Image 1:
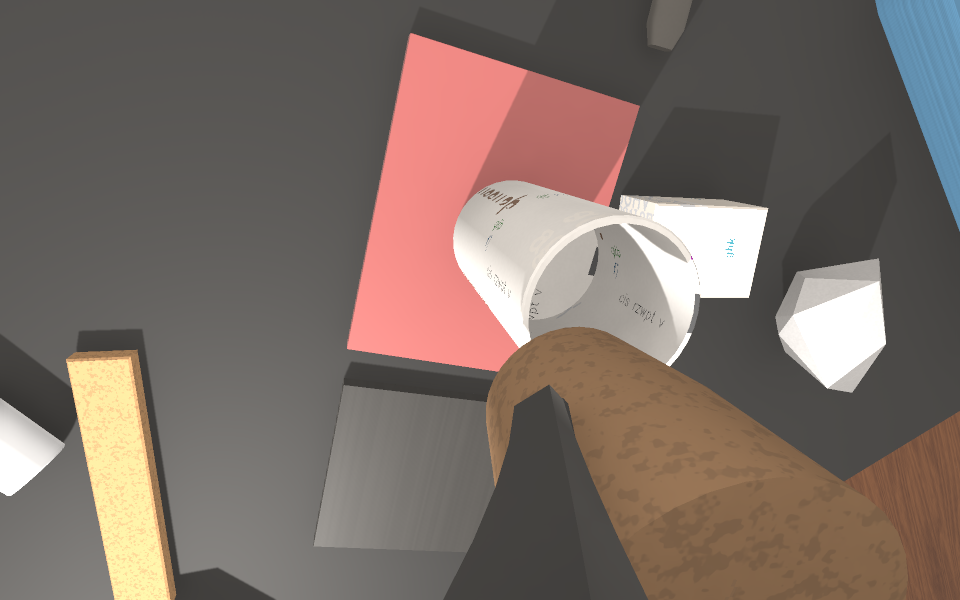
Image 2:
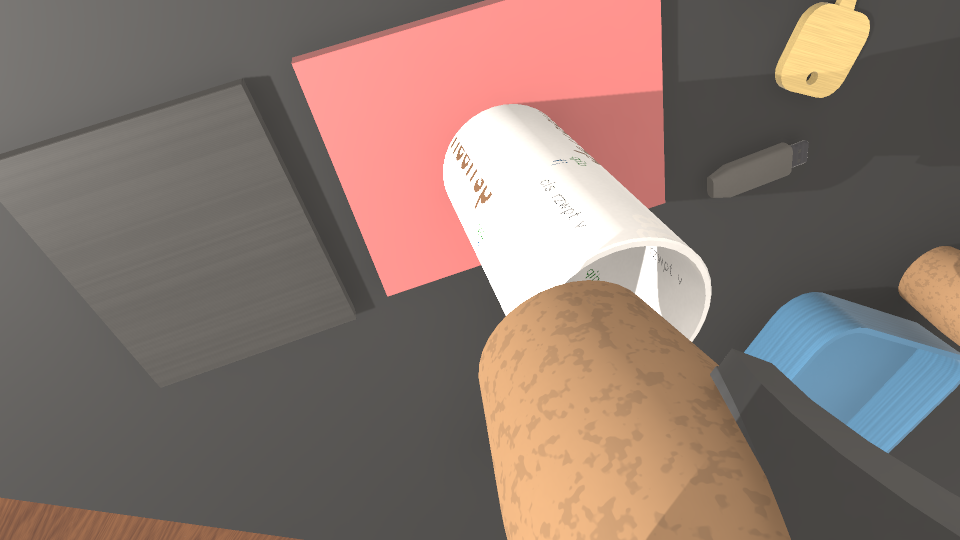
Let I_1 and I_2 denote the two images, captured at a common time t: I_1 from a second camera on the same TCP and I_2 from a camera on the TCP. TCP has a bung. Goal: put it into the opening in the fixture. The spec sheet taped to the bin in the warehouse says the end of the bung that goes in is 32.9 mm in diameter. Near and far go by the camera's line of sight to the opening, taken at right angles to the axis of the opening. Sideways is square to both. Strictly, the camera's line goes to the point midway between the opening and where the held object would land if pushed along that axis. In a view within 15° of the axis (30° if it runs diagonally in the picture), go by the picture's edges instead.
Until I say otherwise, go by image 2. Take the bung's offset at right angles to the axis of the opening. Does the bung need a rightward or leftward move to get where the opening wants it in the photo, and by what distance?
Rightward, 10 mm
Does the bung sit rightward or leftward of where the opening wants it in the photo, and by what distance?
Leftward, 10 mm
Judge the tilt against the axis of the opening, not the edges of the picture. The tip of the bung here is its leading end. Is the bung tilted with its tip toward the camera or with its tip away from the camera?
It's tilted 2° with its tip away from the camera.
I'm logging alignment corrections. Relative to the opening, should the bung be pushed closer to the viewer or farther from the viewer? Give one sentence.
It should be pushed farther from the viewer.
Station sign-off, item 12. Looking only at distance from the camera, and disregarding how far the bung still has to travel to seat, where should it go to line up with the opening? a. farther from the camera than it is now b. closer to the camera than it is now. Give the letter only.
a
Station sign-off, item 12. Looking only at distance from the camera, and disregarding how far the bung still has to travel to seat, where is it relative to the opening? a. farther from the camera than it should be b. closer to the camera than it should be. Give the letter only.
b
